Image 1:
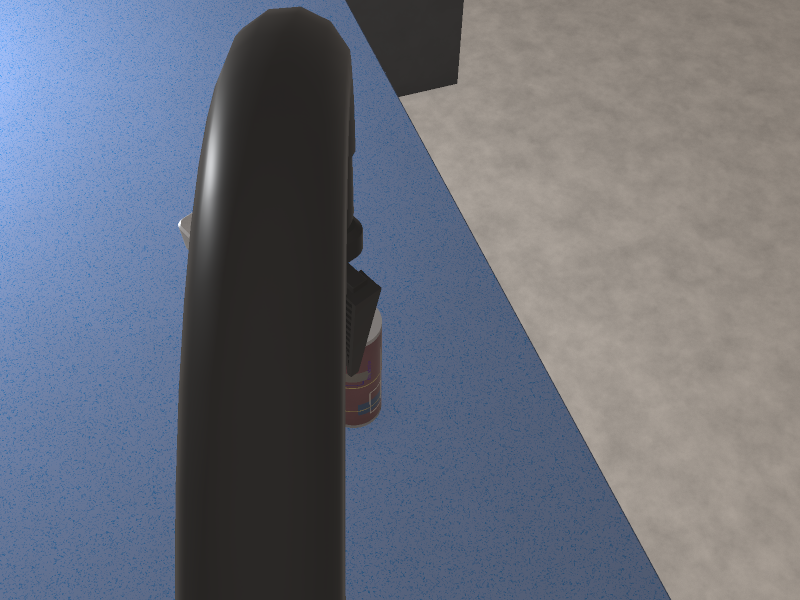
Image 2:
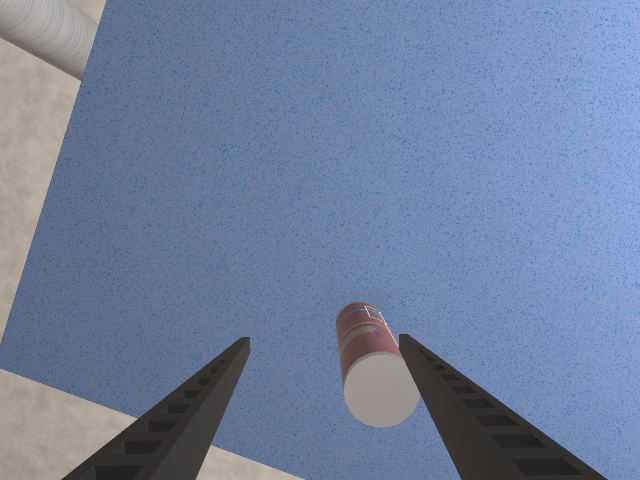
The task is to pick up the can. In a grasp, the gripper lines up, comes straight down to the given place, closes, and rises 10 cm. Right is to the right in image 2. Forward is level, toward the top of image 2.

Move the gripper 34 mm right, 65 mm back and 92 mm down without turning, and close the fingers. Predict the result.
It's held firmly, and lifts cleanly.
